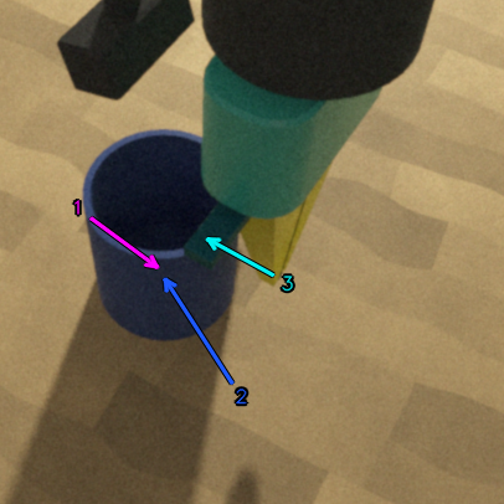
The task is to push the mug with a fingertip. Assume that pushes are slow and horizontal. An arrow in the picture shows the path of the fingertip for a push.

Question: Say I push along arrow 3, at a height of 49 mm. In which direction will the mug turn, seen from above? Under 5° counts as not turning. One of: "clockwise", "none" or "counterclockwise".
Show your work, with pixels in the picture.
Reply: The push goes from (272, 274) to (208, 239).
In the picture, it goes mostly left.
The center of mass is at (173, 236). Projected to the push's height, it's at (172, 219).
The push's line passes through the center of mass.
Pushing left, through the center of mass, slides it with almost no turn.
Answer: none
